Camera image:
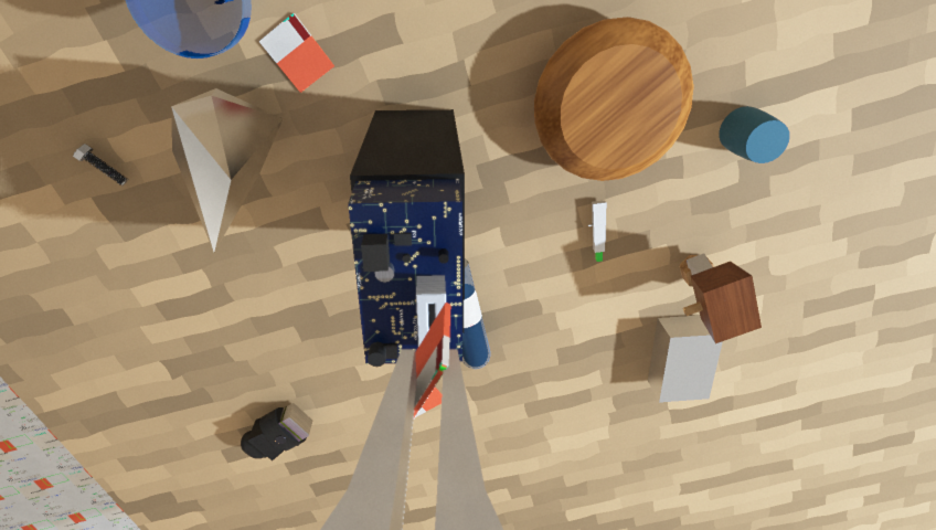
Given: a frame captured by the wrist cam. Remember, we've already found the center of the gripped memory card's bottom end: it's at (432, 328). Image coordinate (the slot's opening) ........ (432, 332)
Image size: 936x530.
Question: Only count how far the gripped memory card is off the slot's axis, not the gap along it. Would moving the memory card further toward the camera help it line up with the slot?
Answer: No

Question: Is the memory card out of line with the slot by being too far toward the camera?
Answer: Yes

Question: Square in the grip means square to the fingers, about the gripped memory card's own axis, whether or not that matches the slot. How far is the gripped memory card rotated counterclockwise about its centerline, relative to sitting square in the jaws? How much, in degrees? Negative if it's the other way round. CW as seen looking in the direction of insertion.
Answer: -27.2

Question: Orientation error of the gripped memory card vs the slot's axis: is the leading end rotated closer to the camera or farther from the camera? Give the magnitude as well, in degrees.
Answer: closer, 0.8°

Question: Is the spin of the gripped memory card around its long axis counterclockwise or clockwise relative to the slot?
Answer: clockwise

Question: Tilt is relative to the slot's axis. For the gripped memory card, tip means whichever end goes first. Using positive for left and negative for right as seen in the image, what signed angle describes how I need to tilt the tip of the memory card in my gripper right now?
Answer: 3.0°

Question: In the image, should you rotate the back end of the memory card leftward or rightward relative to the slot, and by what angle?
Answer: Rightward, 3.0°
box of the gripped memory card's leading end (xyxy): [415, 301, 450, 353]
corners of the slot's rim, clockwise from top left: (427, 304), (434, 304), (436, 358), (429, 358)
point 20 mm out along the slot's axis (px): (432, 366)
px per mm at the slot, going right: 2.7
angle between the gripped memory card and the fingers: 0.0°
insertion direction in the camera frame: [-0.05, -0.48, 0.88]
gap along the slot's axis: 10.2 mm
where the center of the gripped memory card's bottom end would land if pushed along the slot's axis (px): (432, 312)
